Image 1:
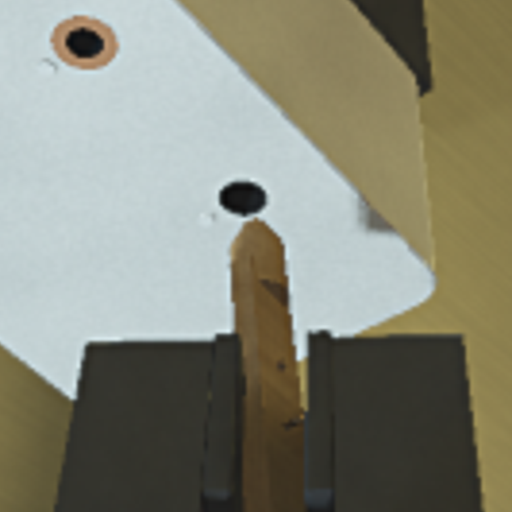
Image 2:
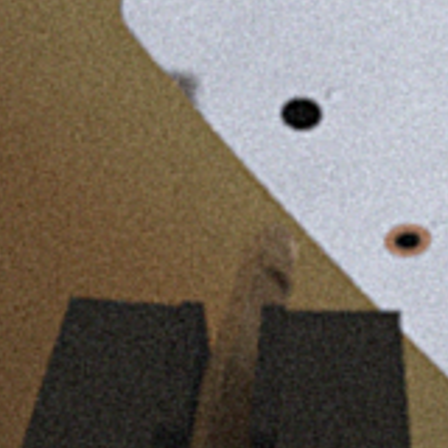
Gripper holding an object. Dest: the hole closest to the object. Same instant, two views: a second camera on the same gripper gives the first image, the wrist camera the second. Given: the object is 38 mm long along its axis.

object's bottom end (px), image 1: (254, 227)
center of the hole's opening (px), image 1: (243, 198)
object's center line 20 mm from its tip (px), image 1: (269, 381)
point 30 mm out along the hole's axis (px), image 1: (229, 405)
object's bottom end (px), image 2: (278, 231)
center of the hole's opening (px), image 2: (301, 114)
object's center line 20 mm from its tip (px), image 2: (250, 342)
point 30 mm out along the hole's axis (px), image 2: (291, 268)
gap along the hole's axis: 14.0 mm
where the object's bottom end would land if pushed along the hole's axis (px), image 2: (284, 166)
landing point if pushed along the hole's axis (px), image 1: (259, 140)

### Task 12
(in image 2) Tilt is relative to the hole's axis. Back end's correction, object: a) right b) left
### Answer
a

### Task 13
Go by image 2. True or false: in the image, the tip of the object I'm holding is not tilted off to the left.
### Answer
True

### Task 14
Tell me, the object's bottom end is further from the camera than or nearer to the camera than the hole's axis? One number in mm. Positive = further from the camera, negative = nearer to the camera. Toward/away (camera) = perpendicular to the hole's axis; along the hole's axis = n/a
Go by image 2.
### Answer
9.5

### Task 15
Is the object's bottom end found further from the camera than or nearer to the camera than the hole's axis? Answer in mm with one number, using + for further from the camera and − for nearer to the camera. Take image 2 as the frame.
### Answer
9.5

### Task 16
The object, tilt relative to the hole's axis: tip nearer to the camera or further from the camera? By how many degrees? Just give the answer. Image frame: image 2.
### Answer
1 degree further

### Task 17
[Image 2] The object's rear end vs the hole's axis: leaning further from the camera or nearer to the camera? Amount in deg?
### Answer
1 degree nearer
